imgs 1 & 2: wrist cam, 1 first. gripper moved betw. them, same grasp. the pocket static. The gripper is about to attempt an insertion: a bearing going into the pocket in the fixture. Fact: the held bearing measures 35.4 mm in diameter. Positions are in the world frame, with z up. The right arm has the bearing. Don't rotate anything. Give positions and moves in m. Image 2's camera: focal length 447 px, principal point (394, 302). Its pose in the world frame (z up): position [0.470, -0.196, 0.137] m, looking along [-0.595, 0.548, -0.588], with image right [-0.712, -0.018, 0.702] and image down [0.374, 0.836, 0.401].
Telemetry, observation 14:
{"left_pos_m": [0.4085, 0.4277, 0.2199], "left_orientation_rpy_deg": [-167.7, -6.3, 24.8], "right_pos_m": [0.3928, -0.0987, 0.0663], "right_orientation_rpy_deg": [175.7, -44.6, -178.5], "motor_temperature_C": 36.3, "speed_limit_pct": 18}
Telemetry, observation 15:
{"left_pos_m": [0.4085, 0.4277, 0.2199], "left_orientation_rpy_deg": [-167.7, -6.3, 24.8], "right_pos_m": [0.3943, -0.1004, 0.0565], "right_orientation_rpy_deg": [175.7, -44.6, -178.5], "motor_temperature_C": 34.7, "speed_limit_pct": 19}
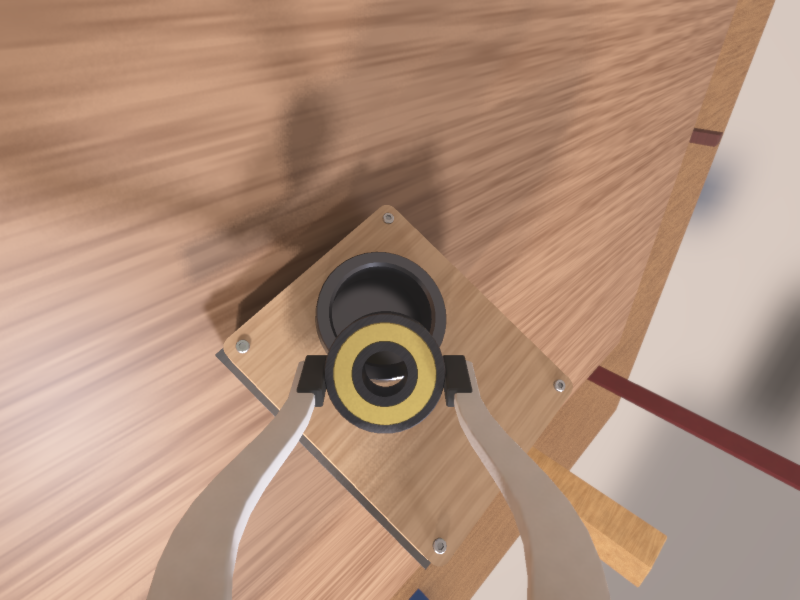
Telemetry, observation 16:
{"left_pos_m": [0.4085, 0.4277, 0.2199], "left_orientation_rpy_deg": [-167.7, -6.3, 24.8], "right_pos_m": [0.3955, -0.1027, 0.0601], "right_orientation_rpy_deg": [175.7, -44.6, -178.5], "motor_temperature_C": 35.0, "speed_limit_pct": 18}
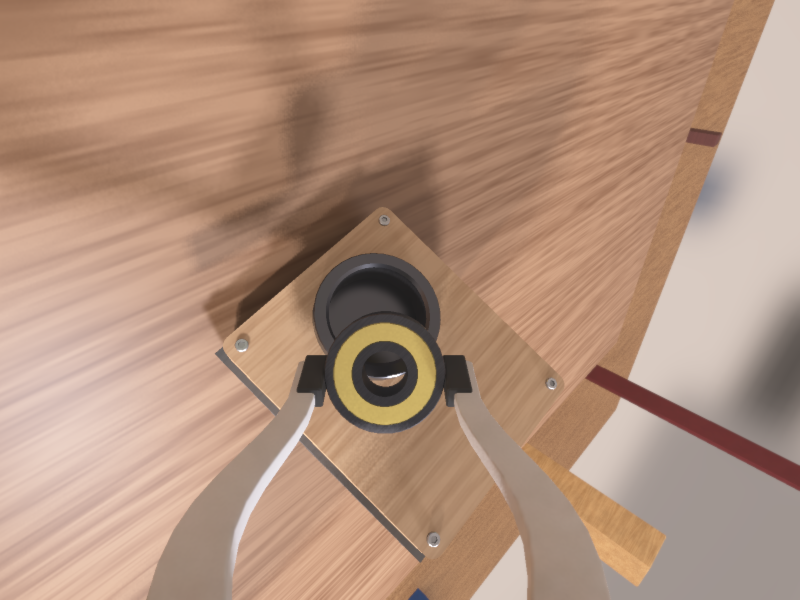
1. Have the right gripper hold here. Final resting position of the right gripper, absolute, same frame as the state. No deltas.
[0.3955, -0.1027, 0.0601]
